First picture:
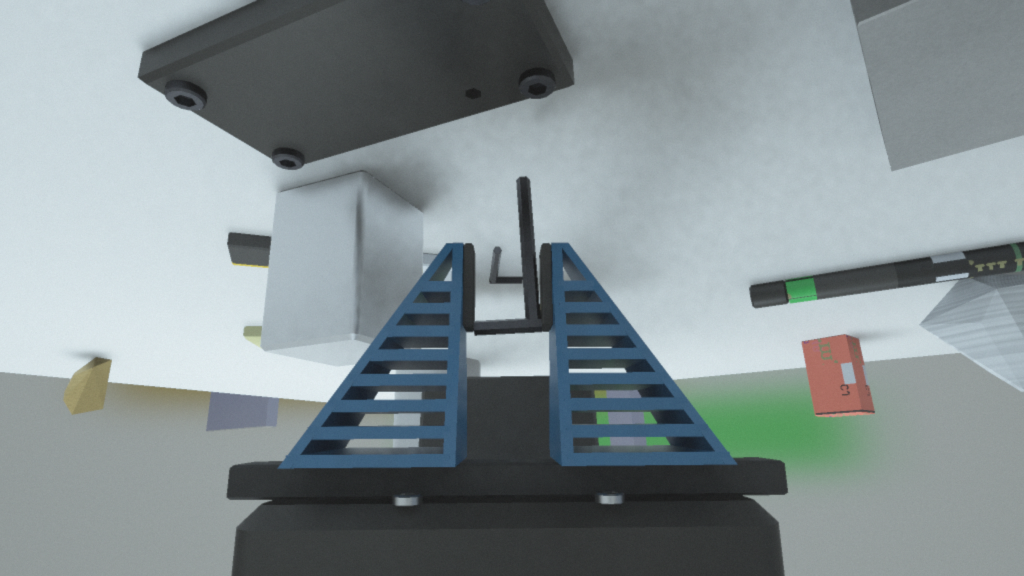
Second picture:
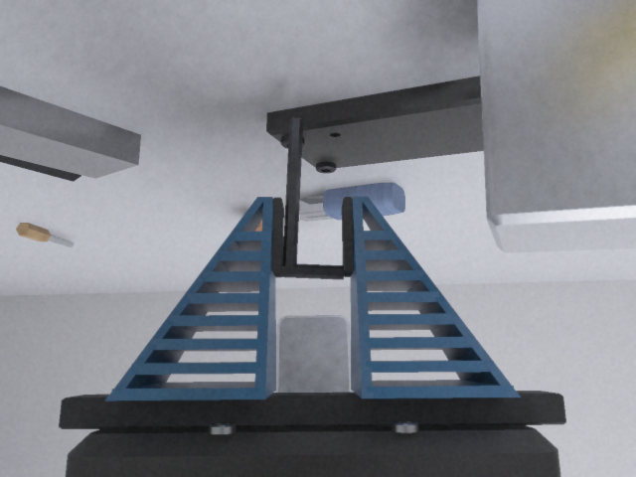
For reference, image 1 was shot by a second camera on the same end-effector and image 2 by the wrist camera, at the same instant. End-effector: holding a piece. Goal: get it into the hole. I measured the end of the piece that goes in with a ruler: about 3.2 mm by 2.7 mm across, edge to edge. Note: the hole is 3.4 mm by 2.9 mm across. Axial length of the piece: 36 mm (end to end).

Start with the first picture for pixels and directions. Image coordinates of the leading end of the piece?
(523, 179)

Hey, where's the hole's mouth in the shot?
(473, 93)

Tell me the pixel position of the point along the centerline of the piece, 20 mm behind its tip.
(528, 260)

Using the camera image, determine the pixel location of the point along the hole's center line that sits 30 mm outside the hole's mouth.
(474, 242)

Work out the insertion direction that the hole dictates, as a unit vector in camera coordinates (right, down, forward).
[-0.03, -0.95, 0.30]

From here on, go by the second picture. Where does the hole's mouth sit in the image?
(335, 135)

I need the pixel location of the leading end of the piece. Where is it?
(296, 119)

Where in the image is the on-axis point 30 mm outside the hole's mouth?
(333, 242)

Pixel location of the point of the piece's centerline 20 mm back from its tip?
(292, 206)

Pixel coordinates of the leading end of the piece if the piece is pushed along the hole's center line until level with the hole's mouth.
(297, 96)

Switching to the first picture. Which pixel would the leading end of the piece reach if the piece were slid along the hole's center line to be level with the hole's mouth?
(522, 157)

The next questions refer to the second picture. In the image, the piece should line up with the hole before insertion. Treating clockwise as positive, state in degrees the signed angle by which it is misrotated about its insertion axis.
+24°

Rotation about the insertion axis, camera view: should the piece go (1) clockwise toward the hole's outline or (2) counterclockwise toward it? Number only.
2

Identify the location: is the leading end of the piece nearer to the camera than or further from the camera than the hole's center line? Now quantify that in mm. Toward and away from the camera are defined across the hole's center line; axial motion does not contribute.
23 mm nearer

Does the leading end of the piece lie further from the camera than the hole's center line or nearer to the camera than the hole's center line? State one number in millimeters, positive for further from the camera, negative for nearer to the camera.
-23

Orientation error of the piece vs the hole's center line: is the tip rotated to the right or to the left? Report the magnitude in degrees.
1° right

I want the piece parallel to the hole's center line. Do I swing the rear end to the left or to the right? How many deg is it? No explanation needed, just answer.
1° right

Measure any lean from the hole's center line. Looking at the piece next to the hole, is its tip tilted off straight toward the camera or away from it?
Its tip is tilted off toward the camera.
